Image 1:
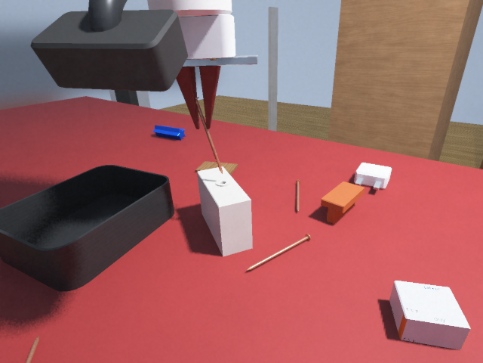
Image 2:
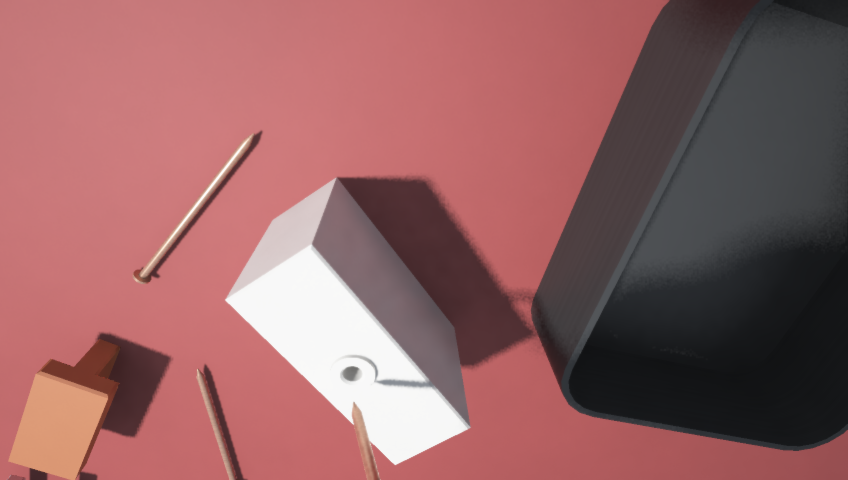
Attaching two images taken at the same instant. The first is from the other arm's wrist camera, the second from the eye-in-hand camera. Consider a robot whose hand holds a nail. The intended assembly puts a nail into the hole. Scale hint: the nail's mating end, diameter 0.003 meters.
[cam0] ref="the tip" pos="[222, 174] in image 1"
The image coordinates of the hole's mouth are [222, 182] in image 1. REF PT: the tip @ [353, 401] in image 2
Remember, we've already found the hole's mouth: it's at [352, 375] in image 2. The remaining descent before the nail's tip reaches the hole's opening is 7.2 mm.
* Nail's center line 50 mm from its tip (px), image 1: [205, 125]
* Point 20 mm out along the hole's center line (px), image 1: [221, 163]
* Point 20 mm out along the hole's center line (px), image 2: [345, 429]
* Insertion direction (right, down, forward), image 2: [-0.04, -0.44, 0.90]
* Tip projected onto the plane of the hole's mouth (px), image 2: [355, 384]
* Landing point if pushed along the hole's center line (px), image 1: [222, 180]

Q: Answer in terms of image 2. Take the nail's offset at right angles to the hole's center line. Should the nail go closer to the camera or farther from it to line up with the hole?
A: Closer

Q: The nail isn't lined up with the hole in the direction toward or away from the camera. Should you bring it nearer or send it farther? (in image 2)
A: Nearer

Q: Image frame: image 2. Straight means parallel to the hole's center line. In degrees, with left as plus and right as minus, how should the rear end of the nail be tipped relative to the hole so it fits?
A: +15.9°

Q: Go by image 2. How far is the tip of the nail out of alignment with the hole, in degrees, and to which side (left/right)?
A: 15.9 degrees, left
